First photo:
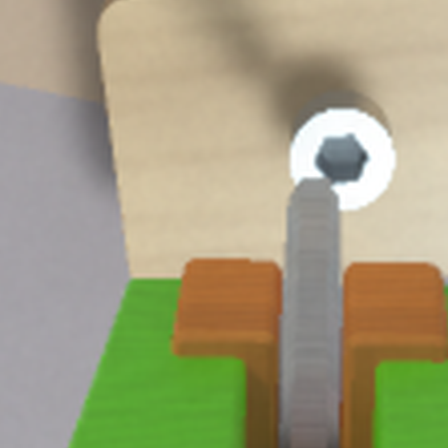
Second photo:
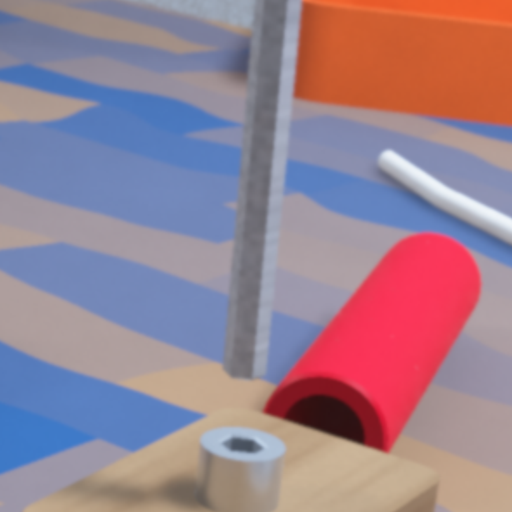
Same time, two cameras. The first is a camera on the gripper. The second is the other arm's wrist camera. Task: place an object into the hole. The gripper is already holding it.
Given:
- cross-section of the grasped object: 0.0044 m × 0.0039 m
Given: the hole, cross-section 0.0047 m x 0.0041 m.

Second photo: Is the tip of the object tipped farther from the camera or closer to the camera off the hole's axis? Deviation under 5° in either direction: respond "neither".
neither
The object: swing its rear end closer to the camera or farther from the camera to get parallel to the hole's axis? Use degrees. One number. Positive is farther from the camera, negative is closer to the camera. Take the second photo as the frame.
-0.7
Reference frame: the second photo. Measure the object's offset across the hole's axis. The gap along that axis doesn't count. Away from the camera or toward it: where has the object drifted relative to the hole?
Toward it
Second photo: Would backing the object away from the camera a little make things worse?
No
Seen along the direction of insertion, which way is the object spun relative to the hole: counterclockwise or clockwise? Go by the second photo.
It's spun clockwise.
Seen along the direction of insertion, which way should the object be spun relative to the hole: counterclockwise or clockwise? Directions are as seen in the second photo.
It should be spun counterclockwise.
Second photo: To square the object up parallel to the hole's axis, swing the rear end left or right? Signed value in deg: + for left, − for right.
-1.3
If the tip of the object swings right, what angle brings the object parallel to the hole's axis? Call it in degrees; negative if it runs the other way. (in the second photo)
-1.3
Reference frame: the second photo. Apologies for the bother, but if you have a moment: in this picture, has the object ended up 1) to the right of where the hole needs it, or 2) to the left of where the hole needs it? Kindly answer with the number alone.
2
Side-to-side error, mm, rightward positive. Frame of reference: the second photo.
-0.7 mm
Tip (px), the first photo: [314, 198]
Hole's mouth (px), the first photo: [341, 159]
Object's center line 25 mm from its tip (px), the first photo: [312, 292]
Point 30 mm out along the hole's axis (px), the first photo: [344, 276]
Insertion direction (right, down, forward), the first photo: [0.03, -0.39, 0.92]
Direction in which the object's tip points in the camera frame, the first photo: [0.03, -0.37, 0.93]
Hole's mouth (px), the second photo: [242, 443]
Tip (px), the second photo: [243, 374]
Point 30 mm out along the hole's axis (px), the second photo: [275, 165]
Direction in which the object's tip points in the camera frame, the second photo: [-0.06, 0.94, 0.34]
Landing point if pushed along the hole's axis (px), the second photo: [234, 451]
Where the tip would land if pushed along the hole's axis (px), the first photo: [314, 167]
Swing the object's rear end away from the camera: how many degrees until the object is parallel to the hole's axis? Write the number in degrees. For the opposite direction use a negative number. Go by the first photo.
1.5
